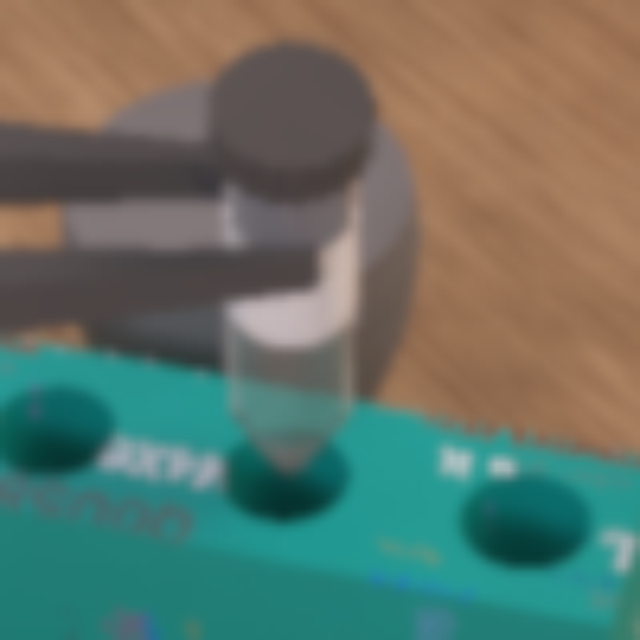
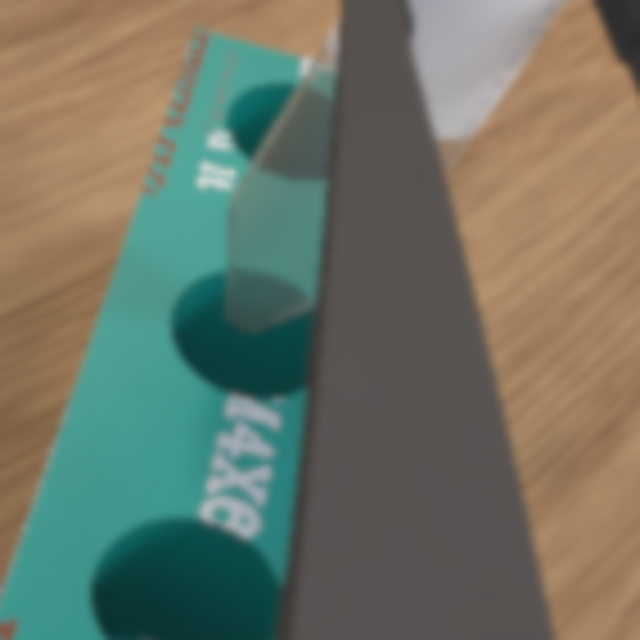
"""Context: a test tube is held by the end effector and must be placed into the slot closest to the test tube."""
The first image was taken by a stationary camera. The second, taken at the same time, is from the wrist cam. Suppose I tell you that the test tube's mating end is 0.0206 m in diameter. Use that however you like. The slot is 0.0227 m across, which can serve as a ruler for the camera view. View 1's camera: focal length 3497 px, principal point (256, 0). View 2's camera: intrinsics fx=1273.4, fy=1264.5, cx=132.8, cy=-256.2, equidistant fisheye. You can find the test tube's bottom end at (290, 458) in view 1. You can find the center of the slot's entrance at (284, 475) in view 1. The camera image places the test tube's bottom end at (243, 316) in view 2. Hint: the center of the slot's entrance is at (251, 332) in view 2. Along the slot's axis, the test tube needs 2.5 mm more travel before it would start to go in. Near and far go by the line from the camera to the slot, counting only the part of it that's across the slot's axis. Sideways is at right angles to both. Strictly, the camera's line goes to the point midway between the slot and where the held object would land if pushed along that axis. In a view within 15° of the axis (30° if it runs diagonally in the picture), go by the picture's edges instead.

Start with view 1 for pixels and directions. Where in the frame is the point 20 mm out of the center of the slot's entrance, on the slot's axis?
(281, 391)

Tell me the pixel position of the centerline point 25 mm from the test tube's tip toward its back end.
(290, 373)

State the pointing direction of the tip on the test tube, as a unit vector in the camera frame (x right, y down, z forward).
[0.00, 0.66, 0.75]

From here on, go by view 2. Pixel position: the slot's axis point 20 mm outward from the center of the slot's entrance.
(289, 243)

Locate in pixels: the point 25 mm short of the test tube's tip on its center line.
(325, 199)

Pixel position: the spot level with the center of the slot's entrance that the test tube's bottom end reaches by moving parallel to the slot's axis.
(239, 326)

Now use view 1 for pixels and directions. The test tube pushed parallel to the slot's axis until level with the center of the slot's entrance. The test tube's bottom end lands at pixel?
(290, 468)

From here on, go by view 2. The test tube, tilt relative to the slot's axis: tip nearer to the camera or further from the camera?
Nearer

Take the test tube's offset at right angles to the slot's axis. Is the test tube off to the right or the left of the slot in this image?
The left

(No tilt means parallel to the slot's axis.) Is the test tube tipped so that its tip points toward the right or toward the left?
Its tip points toward the left.

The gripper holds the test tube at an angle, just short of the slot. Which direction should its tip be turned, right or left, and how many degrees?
Right, 9 degrees

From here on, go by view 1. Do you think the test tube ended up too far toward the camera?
No
